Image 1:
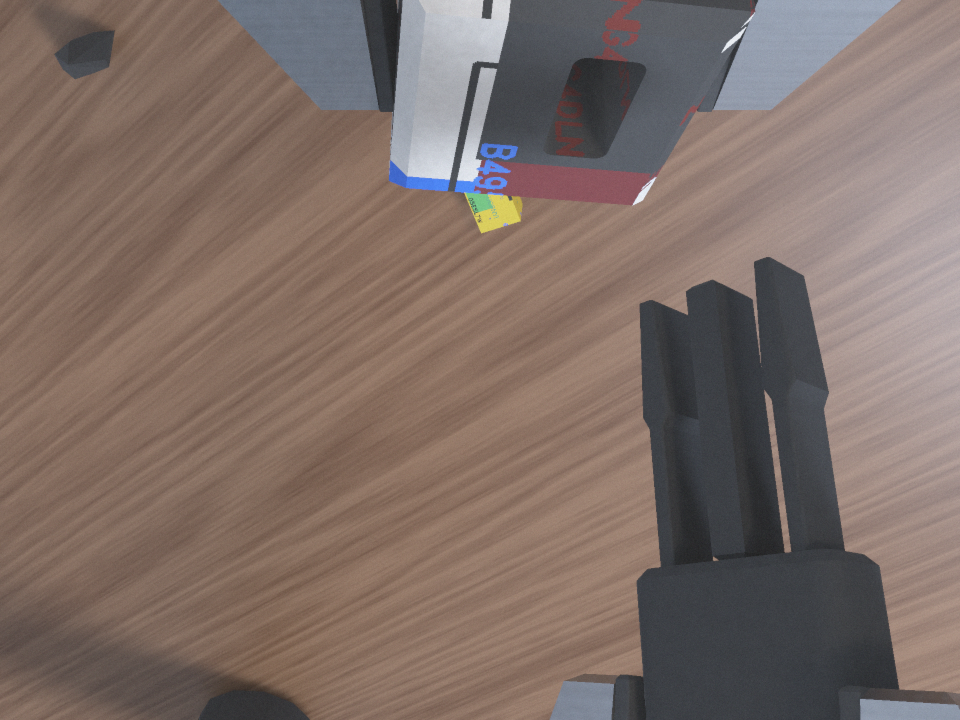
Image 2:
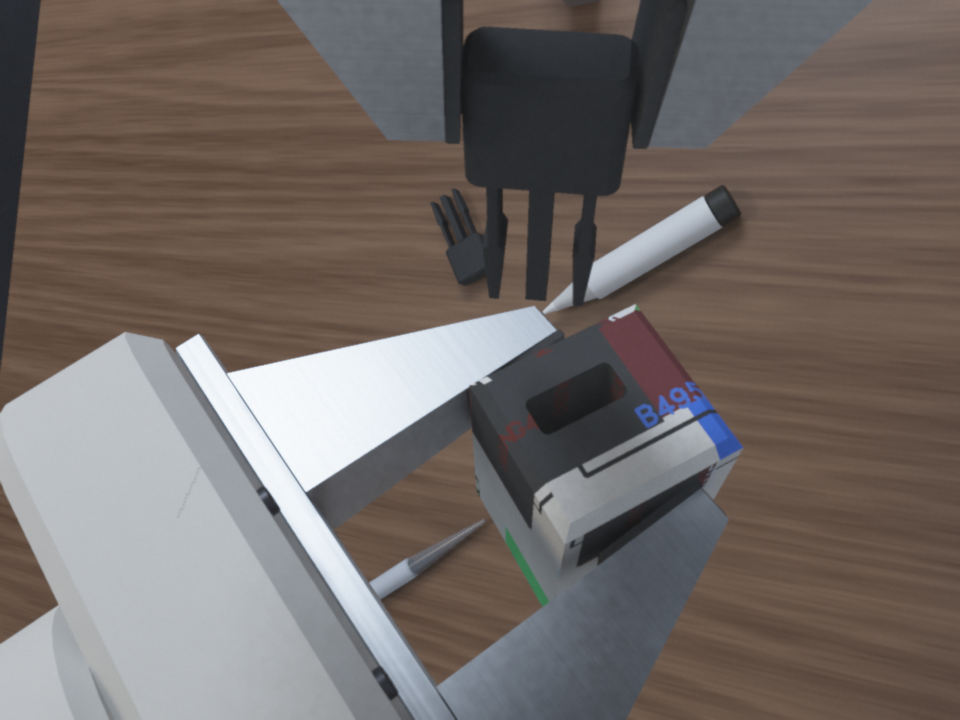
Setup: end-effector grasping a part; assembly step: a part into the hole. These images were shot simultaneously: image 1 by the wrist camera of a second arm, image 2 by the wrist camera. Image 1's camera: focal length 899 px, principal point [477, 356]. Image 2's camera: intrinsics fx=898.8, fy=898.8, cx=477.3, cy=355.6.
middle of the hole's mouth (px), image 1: [591, 112]
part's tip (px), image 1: [719, 290]
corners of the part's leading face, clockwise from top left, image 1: [638, 304], [768, 256], [805, 276], [677, 320]
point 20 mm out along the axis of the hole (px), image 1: [598, 281]
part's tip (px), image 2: [537, 284]
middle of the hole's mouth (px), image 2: [576, 397]
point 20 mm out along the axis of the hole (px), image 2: [585, 338]
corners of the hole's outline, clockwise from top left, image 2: [522, 402], [607, 360], [630, 393], [544, 437]
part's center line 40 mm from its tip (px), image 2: [547, 89]
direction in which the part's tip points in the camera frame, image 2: [0.03, 0.52, 0.86]
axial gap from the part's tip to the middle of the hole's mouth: 21.0 mm
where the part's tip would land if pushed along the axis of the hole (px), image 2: [533, 351]
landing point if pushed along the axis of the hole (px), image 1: [702, 111]

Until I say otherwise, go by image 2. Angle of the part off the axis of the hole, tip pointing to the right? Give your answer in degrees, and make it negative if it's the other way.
0

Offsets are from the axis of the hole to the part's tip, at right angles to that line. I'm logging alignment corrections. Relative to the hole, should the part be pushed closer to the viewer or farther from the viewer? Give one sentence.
It should be pushed closer to the viewer.

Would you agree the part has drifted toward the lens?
No

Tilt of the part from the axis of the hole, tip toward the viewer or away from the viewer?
toward

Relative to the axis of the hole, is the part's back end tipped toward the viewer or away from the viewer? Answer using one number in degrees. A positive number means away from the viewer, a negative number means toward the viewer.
2

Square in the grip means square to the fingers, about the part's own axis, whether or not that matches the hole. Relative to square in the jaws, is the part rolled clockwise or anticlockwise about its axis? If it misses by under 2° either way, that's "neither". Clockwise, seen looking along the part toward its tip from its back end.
clockwise

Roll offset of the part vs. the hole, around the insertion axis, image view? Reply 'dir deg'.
cw 35

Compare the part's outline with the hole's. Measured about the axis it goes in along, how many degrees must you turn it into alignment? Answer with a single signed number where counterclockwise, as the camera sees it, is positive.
+35 degrees

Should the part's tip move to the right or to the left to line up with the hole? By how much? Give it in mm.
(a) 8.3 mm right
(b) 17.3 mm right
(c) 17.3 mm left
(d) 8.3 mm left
a

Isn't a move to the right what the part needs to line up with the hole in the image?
Yes
